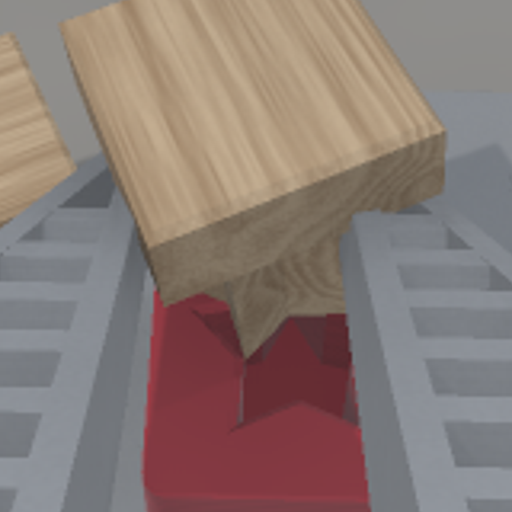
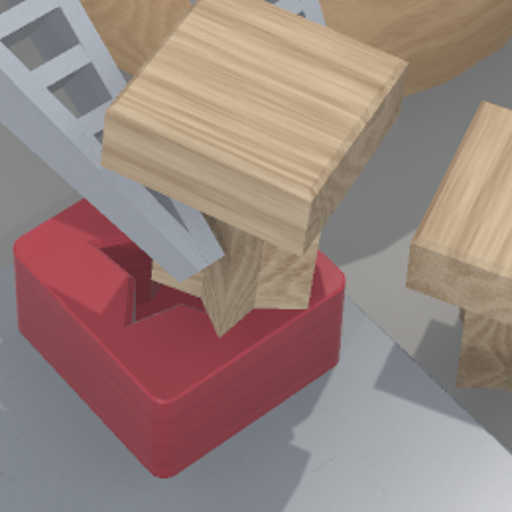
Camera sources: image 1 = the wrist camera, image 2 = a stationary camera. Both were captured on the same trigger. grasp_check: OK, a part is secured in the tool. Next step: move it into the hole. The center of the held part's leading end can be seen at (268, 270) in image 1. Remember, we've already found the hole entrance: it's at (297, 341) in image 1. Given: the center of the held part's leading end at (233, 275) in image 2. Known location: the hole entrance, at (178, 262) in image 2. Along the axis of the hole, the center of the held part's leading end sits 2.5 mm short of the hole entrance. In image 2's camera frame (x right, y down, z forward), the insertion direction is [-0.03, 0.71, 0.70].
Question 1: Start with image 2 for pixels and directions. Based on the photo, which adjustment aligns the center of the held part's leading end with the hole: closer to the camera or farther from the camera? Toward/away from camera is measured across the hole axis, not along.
Farther

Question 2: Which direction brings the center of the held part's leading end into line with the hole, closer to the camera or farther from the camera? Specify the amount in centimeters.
Farther, 0.42 cm

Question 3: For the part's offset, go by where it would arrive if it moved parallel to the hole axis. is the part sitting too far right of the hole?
yes

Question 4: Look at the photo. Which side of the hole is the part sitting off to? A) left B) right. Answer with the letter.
B

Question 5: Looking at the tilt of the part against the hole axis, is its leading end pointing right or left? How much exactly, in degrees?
Left, 4 degrees

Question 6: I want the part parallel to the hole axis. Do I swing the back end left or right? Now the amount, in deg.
Left, 4 degrees

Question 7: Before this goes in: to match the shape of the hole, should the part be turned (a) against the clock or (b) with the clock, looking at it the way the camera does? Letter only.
b

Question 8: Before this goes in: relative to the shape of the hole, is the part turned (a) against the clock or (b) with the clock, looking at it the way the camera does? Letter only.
a

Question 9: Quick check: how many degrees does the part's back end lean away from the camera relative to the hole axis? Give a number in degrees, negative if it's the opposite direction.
4
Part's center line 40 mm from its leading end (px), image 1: (241, 77)
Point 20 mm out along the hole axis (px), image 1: (303, 258)
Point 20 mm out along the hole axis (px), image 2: (179, 178)
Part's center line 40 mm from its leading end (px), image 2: (259, 89)
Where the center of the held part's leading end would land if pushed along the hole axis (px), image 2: (233, 285)
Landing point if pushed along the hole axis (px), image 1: (267, 280)
